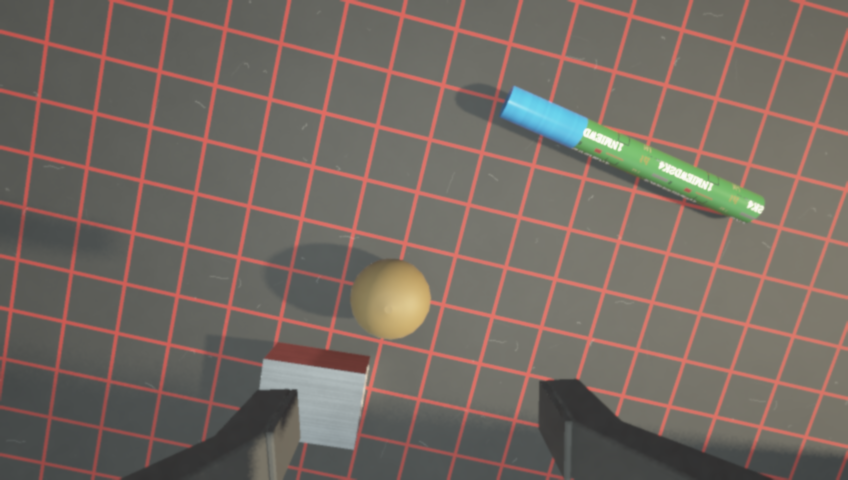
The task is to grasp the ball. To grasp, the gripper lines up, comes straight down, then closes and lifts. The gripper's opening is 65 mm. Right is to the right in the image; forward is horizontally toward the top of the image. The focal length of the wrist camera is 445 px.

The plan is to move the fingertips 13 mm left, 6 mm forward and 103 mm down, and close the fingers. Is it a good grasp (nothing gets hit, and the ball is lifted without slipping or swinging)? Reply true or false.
true
